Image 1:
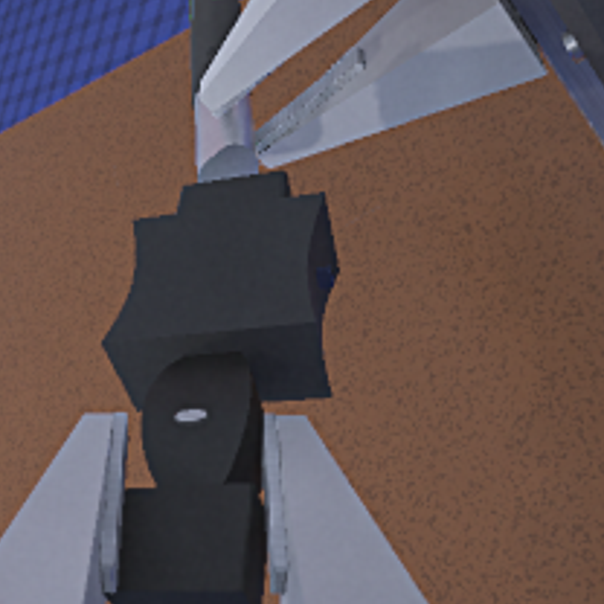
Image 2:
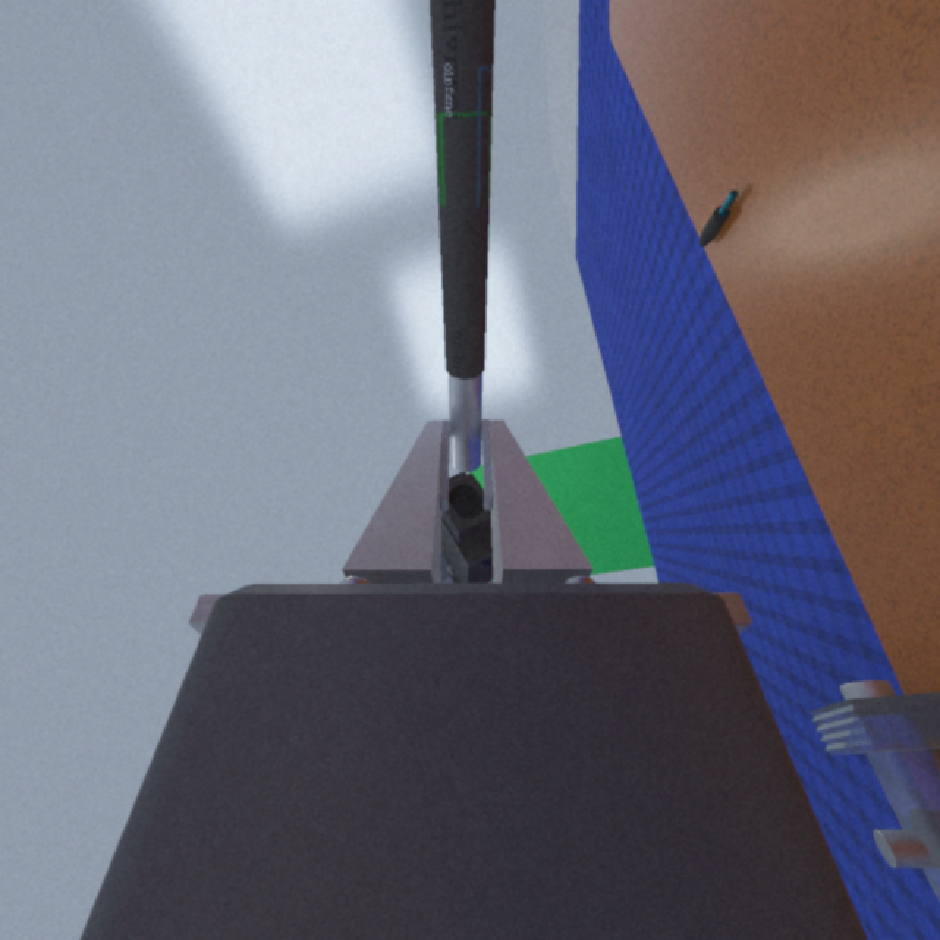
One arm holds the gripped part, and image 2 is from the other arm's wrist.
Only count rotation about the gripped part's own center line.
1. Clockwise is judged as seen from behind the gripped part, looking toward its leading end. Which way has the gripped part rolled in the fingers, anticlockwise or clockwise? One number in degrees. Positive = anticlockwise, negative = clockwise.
16
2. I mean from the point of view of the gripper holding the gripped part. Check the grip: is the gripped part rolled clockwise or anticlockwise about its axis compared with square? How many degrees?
anticlockwise, 16°
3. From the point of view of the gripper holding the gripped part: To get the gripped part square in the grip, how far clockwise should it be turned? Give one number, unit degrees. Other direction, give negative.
16
